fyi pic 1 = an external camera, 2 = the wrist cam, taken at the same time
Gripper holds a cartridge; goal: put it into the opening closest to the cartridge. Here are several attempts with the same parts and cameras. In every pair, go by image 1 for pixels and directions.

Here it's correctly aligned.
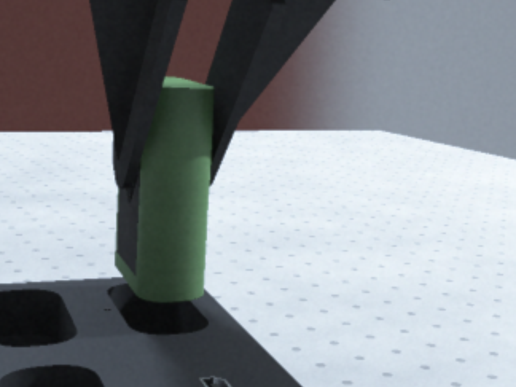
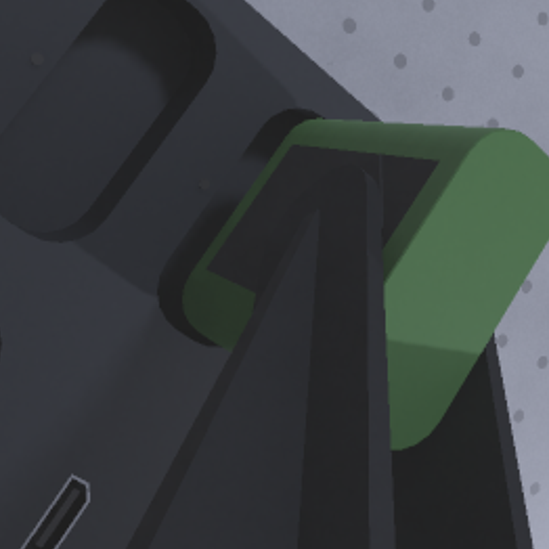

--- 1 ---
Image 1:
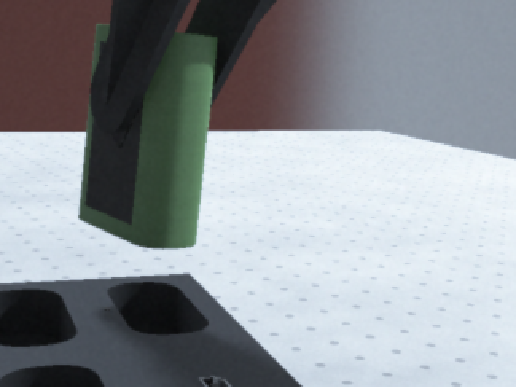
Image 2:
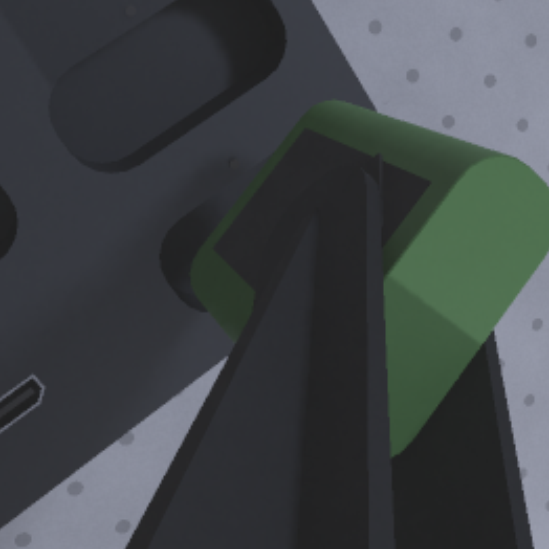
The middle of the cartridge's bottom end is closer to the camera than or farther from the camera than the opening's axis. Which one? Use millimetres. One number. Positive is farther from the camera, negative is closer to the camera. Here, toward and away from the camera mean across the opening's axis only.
-1.1

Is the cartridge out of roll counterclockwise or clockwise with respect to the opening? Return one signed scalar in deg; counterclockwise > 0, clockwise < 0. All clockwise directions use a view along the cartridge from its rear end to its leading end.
+18

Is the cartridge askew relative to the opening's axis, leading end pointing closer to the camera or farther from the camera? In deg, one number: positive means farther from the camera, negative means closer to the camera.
-1

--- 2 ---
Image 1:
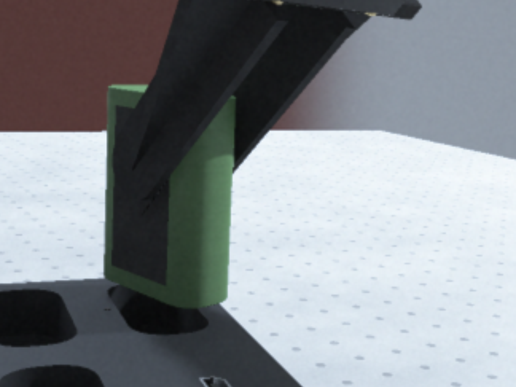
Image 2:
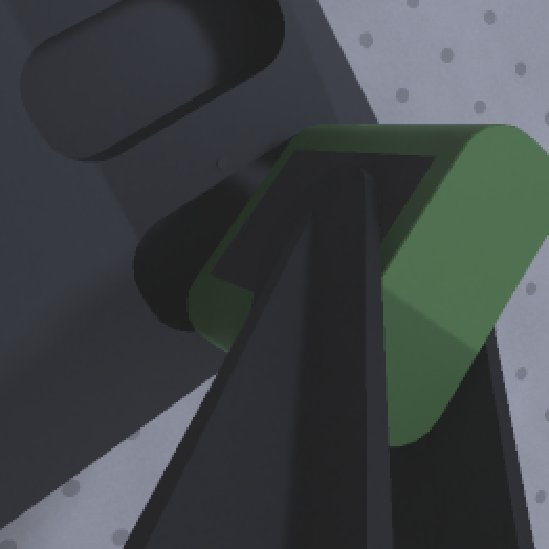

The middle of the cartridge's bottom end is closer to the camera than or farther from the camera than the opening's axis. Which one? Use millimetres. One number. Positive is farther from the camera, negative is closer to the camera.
+2.1

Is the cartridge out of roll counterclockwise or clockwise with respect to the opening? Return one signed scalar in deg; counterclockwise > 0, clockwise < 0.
+23

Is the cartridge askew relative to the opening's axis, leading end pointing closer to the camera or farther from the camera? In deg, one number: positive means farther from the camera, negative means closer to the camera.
0
